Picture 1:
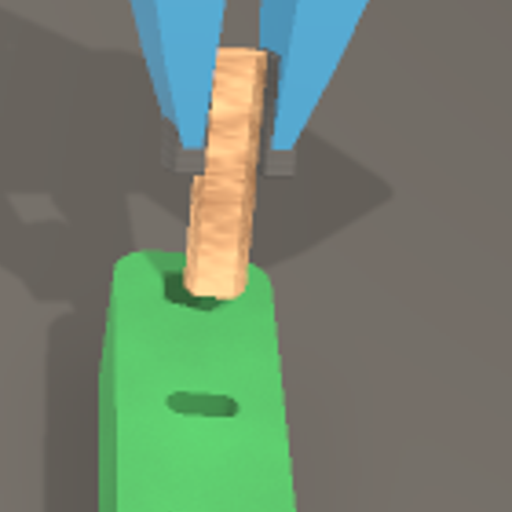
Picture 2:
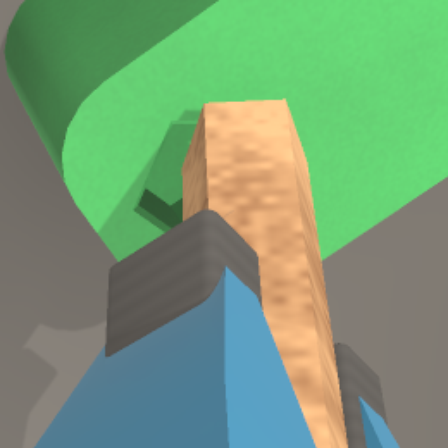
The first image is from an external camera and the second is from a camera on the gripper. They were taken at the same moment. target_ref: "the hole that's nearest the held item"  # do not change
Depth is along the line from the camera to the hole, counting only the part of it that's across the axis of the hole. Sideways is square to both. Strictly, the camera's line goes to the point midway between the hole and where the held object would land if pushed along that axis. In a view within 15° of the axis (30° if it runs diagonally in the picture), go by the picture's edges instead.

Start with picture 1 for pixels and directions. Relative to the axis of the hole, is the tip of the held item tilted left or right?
Right
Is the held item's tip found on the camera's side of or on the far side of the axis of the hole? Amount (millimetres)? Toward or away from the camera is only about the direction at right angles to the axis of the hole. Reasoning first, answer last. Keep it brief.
Picture 1: tip at (214, 290), hole at (195, 288)
Picture 2: tip at (244, 148), hole at (209, 183)
Let g be the gap along the axis, d the offset away from picture 1's camera, and s the offset to the right in picture 1
s ≈ 4.6 mm
In picture 1 it looks 0.3 mm out along the axis: 0.82 g + 0.58 d = 0.3
In picture 2 it looks 5.8 mm across the axis (right is positive): -0.97 d + 0.22 s = 5.8
Solving: g = 3.9 mm, d = -4.9 mm
Answer: Camera's side, 4.9 mm
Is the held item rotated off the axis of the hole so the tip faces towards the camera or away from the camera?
Towards
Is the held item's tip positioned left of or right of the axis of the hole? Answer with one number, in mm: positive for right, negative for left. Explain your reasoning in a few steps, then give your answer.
Tip at (214, 290), hole at (195, 288)
Gap along the axis ≈ 3.9 mm
Pushed straight in, it lands at (212, 302)
Its miss has a component of 18.5 px right
Scale that way ≈ 4.06 px/mm
Offset = 18.5 / 4.06 = 4.6 mm
Answer: 4.6
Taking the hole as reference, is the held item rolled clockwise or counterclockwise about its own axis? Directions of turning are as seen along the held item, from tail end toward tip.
Counterclockwise
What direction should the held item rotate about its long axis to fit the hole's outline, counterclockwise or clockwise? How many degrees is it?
Clockwise, 11 deg
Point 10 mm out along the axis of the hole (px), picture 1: (201, 255)
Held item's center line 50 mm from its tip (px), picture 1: (233, 89)
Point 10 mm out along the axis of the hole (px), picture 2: (238, 220)
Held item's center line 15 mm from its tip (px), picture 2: (251, 230)
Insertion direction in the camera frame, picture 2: [-0.31, -0.60, 0.74]
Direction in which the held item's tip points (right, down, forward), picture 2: [-0.01, -0.77, 0.64]
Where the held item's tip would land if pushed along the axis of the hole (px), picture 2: (233, 135)
